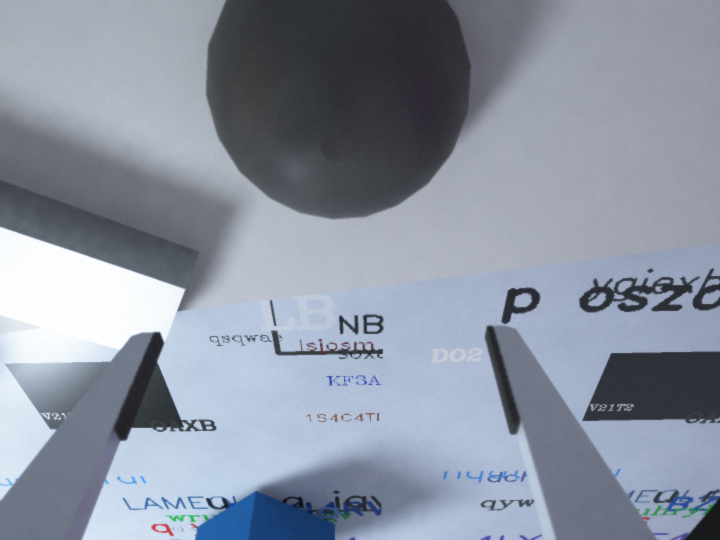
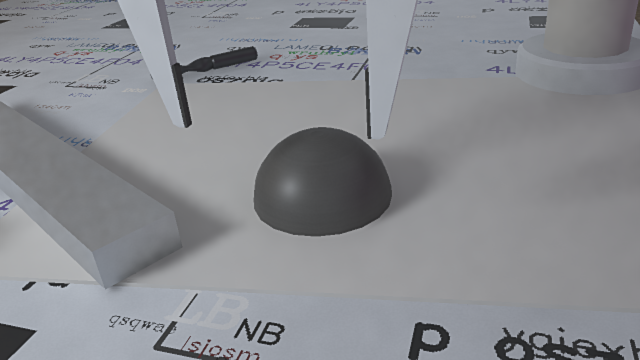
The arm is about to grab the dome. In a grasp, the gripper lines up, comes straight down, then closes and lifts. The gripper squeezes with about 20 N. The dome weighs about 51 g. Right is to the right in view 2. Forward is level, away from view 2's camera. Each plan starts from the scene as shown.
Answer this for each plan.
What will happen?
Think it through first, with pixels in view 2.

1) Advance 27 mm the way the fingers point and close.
Open fingertips: (202, 182) and (370, 198)
Their height above the table: 26 mm
Way in: clear.
Between the pads: nothing. They close 14 mm to the side of it.
Answer: The fingers miss it, and close on air.

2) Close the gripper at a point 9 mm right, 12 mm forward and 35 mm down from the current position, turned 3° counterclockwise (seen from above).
Open fingertips: (226, 184) and (389, 195)
Their height above the table: 18 mm
Way in: clear.
The fingers overlap it by 9 mm from their tips.
They only catch its edge, so the first finger pushes it aside.
Answer: A finger catches its edge, and pushes it aside.
